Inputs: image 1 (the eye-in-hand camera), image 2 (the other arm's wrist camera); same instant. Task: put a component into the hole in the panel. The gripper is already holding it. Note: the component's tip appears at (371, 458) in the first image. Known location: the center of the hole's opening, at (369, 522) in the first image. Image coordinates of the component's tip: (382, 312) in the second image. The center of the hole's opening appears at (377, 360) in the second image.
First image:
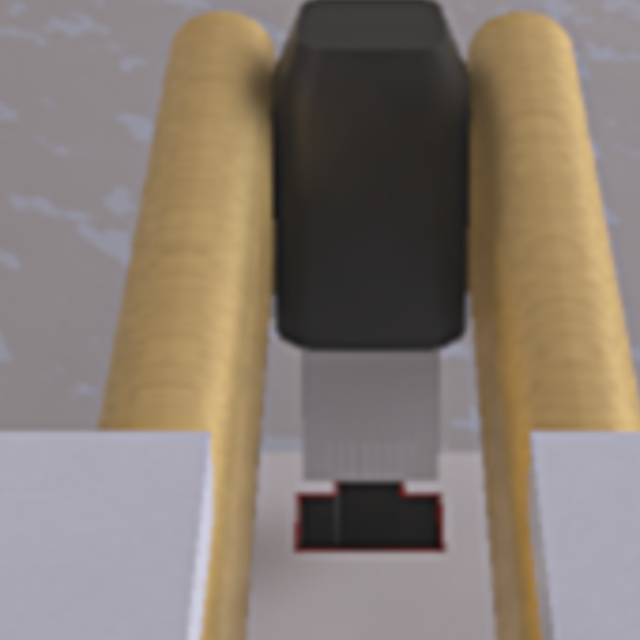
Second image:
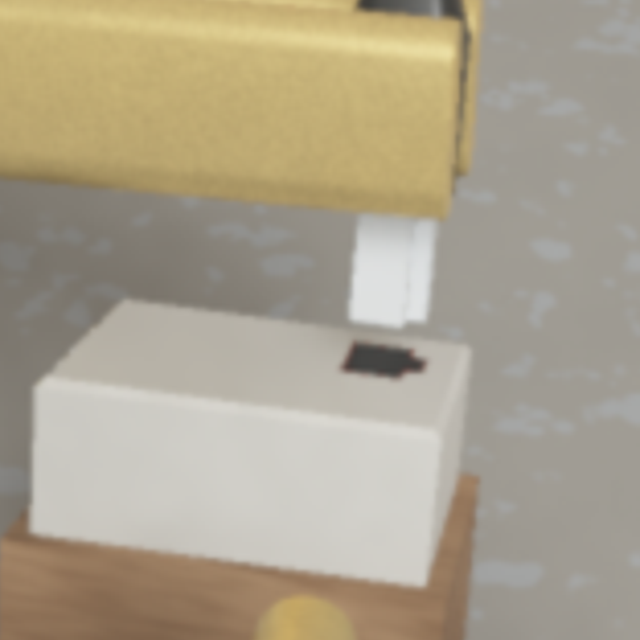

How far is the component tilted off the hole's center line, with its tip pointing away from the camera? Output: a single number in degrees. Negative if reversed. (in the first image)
0.1
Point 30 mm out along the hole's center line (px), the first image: (369, 218)
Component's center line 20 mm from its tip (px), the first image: (370, 255)
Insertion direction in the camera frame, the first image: [0.00, 0.94, 0.34]
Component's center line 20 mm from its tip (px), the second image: (397, 156)
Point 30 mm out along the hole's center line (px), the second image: (399, 127)
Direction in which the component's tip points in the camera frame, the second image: [-0.12, 0.93, 0.34]
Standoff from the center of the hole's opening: 6.5 mm
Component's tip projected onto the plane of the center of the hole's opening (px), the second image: (378, 360)
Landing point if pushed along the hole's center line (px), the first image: (371, 521)
